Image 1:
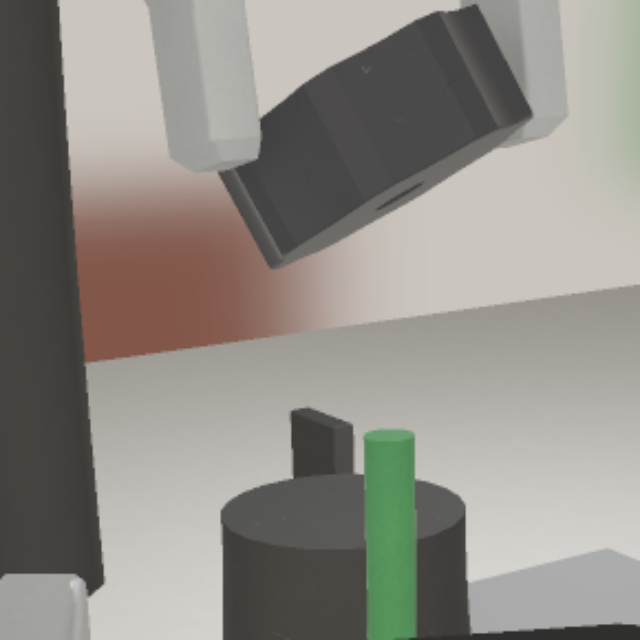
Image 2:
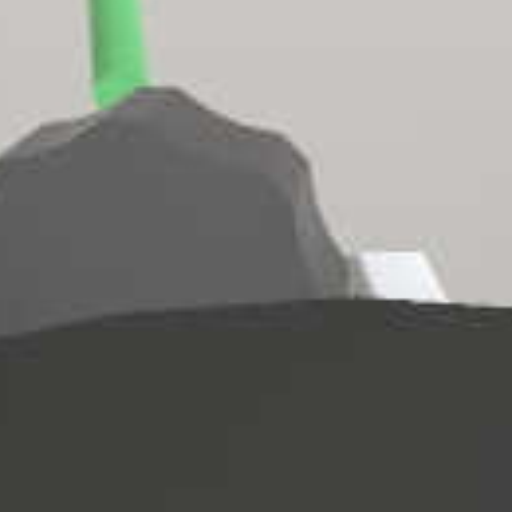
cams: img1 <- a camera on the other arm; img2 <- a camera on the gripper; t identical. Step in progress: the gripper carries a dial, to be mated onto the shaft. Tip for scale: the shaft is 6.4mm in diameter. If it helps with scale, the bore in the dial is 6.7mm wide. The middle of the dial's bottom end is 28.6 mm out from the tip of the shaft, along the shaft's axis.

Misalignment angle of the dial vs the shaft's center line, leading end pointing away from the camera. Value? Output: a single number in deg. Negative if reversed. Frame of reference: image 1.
-9

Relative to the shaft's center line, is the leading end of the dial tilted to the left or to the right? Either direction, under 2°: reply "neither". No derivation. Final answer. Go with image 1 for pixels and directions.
right

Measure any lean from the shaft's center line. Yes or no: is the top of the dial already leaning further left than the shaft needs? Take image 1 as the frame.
yes
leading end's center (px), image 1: (399, 196)
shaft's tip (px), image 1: (389, 435)
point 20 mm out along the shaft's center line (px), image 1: (386, 272)
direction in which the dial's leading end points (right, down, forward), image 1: [0.49, 0.87, 0.11]
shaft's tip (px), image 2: (121, 93)
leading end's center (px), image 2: (159, 267)
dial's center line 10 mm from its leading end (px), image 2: (135, 306)
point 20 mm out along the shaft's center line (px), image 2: (131, 208)
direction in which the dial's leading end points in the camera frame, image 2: [0.30, -0.31, 0.90]
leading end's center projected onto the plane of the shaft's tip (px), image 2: (139, 92)
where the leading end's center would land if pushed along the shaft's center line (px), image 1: (402, 432)

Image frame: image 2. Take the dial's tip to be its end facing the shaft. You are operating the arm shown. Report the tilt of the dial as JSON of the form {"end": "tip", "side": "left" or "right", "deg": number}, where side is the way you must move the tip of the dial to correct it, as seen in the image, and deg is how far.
{"end": "tip", "side": "left", "deg": 14}

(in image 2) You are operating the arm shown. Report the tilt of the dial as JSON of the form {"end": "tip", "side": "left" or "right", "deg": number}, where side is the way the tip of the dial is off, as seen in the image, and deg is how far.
{"end": "tip", "side": "right", "deg": 14}
